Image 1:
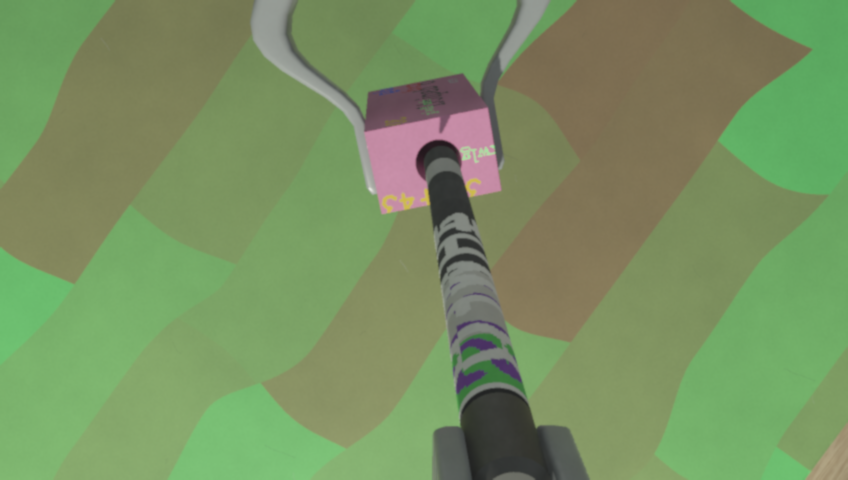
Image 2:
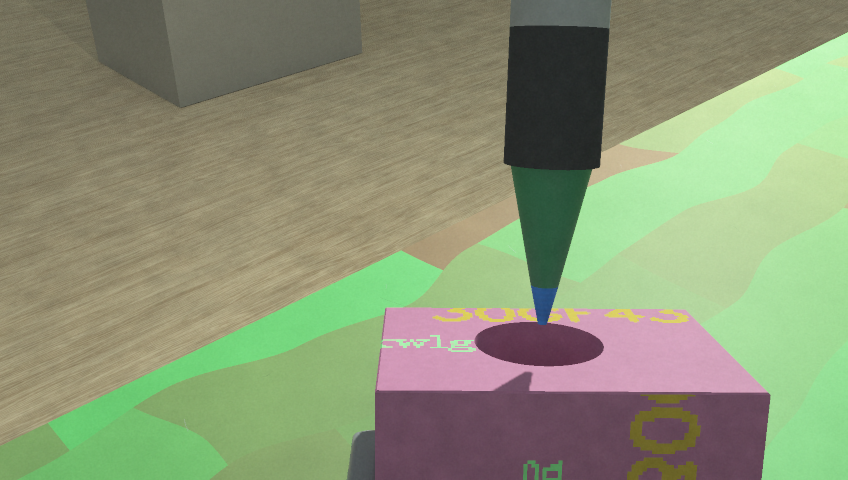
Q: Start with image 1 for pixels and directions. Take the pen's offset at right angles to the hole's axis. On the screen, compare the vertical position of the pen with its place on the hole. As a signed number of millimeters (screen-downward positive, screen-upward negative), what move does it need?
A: +4.1 mm

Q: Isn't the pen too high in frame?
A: Yes

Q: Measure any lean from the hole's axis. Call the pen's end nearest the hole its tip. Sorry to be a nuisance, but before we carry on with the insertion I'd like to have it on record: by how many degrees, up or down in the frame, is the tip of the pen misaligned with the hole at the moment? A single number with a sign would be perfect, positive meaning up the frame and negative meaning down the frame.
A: +1.6°

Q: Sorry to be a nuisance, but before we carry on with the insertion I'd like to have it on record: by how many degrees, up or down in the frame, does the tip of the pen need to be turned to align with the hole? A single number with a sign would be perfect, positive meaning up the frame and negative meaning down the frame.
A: -1.6°
